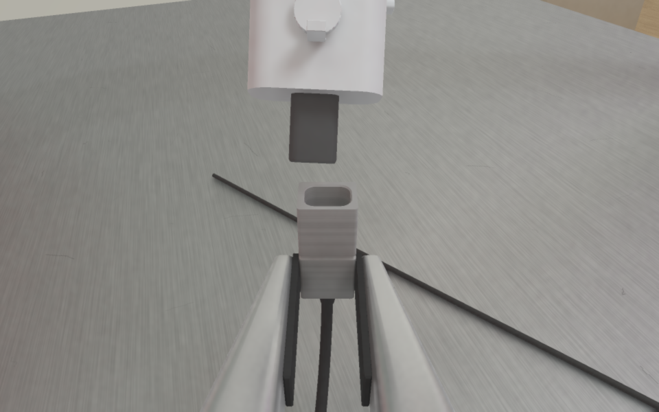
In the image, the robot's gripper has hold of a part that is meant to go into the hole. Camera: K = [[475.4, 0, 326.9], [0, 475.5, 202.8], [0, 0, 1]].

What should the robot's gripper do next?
Tilt the part's back end 3 degrees to the left and 33 degrees nearer to the camera, pivoting on its tip. Shift the part 3.4 mm to the right and 9.8 mm further from the camera. Then guide it straight in.
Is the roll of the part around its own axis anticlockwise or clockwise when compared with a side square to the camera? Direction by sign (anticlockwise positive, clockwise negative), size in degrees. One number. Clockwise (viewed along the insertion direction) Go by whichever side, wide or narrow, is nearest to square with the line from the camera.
-1
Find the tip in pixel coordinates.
[312, 162]
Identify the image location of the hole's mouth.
[327, 195]
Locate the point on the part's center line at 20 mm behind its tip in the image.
[316, 70]
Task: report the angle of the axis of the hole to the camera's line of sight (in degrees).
56
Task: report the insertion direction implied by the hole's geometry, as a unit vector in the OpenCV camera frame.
[0.00, 0.82, 0.58]
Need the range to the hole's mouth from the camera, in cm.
12.2 cm
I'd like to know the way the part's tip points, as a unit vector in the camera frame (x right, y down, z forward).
[-0.04, 1.00, 0.04]
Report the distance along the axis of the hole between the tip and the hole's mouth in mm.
15.5 mm
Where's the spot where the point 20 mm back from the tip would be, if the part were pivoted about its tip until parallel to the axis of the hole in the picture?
[310, 74]
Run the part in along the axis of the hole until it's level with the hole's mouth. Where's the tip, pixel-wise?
[313, 218]
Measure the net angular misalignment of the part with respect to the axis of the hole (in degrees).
33
